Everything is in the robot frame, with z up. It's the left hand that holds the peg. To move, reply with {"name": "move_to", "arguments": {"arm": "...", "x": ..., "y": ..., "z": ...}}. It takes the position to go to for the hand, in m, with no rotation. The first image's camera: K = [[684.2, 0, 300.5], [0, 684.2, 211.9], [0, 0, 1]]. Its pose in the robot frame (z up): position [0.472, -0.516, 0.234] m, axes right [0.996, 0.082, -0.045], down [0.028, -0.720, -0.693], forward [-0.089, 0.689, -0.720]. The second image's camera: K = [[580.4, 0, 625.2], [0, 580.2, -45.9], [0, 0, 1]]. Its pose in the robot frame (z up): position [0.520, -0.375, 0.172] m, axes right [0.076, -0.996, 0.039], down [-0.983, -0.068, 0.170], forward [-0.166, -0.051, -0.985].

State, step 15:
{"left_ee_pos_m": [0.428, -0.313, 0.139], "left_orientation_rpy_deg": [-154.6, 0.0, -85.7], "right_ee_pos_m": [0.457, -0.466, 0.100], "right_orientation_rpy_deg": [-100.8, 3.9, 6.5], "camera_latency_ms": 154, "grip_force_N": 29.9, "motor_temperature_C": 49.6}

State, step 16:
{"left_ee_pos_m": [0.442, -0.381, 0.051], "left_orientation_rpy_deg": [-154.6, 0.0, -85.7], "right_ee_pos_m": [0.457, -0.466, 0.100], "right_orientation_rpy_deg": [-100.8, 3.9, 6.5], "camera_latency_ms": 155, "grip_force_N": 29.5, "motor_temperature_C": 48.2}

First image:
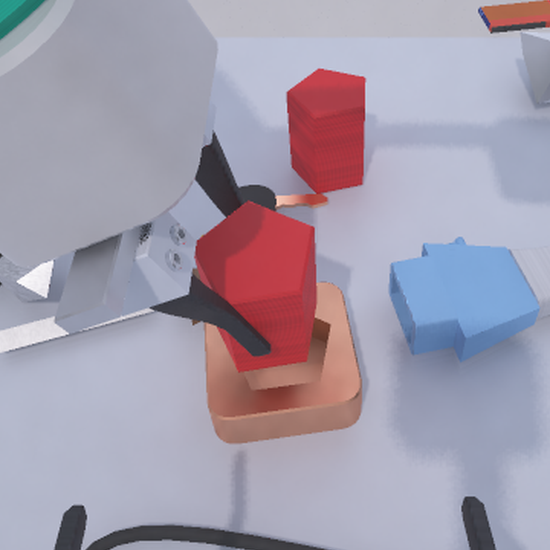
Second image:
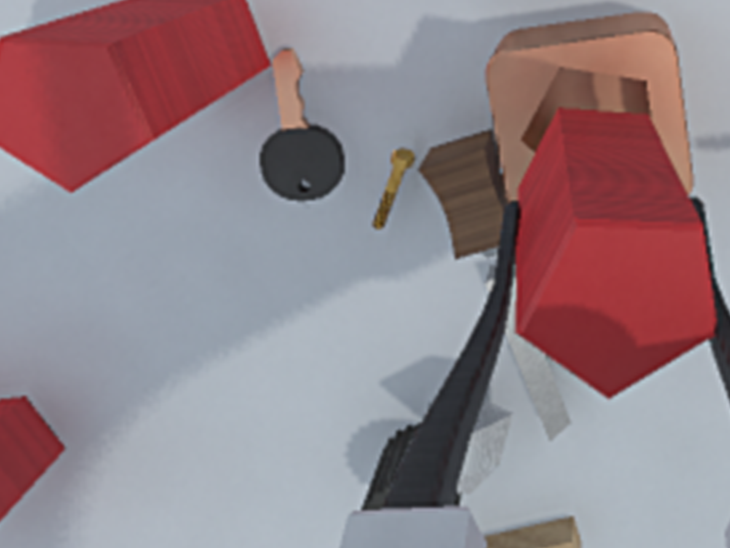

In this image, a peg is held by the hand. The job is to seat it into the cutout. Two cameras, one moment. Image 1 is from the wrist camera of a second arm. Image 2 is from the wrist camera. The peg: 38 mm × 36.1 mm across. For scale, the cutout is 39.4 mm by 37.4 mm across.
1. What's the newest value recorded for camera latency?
155 ms
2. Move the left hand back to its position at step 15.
{"name": "move_to", "arguments": {"arm": "left", "x": 0.428, "y": -0.313, "z": 0.139}}
